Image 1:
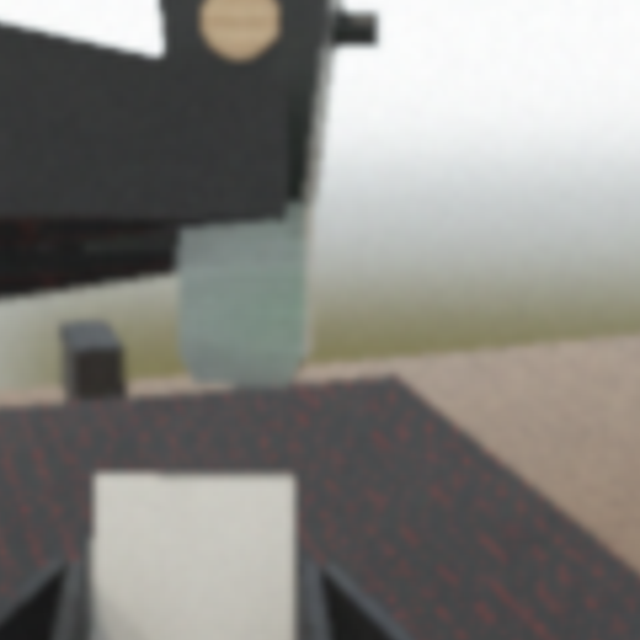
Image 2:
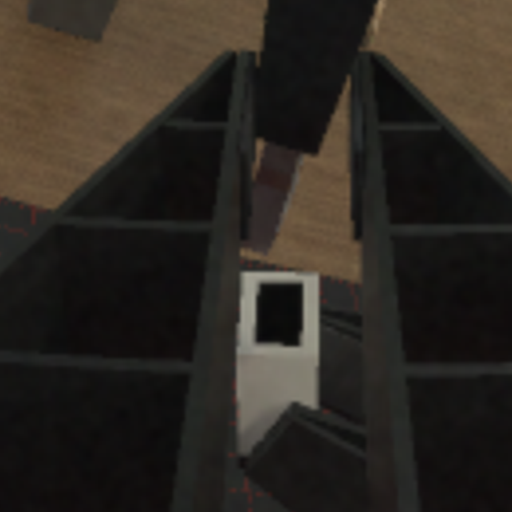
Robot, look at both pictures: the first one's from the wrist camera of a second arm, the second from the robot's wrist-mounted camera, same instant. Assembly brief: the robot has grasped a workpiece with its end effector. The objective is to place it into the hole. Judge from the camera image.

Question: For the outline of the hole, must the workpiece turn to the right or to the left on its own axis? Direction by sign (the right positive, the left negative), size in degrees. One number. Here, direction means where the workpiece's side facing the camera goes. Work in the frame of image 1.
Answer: 11
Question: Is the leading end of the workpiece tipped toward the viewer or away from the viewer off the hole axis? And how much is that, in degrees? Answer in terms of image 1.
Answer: Away, 13°
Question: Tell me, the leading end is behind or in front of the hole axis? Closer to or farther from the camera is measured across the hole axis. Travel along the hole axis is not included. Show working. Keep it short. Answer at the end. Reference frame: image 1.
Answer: Image 1: leading end at (243,384), hole at (195,482)
Image 2: leading end at (261,234), hole at (279,312)
Let g be the gap along the axis, d the offset away from image 1's camera, and s the offset to the right in image 1
s ≈ 4.9 mm
In image 1 it looks 10.5 mm out along the axis: 1.0 g - 0.1 d = 10.5
In image 2 it looks -2.6 mm across the axis (right is positive): -1.0 d + 0.03 s = -2.6
Solving: g = 10.8 mm, d = 2.7 mm
So: Behind
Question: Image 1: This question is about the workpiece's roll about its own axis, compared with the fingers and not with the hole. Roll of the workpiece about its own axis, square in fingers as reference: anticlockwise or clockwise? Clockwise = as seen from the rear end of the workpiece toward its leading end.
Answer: Clockwise
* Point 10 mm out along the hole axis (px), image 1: (197,387)
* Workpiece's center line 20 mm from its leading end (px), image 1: (248,196)
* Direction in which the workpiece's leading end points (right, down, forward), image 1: [-0.02, 1.00, -0.06]
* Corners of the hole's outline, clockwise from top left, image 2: (257,280), (303,281), (302,345), (253,345)
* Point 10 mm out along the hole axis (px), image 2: (279,258)
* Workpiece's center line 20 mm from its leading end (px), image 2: (294,119)
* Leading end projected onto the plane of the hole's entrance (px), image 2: (261,291)
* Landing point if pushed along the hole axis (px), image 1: (242,485)
